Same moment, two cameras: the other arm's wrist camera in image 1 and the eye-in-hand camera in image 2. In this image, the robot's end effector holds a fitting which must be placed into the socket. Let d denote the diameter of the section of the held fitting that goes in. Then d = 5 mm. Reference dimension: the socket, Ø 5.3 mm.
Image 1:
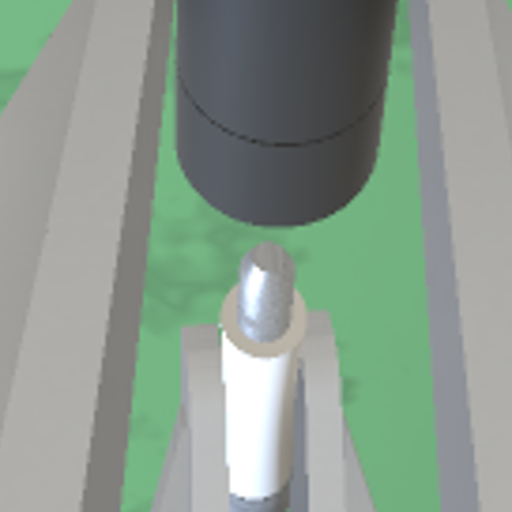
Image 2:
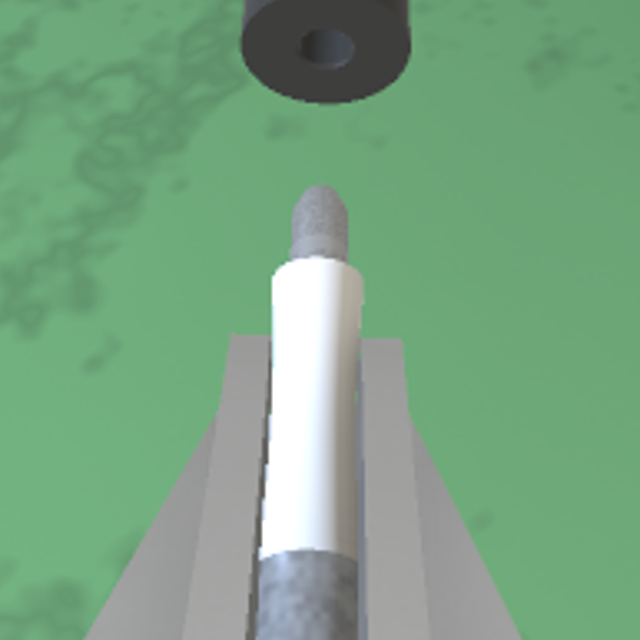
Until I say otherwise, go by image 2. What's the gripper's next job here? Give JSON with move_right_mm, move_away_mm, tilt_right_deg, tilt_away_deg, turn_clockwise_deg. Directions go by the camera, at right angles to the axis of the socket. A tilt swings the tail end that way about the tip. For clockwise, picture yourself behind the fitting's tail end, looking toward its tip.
{"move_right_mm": 0.0, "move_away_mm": 0.0, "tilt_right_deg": 0, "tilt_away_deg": 0, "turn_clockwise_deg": 0}
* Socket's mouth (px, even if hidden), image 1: (277, 134)
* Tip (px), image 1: (268, 256)
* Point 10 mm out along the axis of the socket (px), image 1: (272, 204)
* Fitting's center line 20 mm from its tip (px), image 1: (259, 376)
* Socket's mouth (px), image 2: (325, 49)
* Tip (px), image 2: (320, 194)
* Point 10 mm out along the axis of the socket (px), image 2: (323, 127)
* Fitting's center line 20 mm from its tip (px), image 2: (314, 389)
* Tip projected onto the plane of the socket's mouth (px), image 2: (325, 49)
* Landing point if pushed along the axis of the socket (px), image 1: (277, 134)
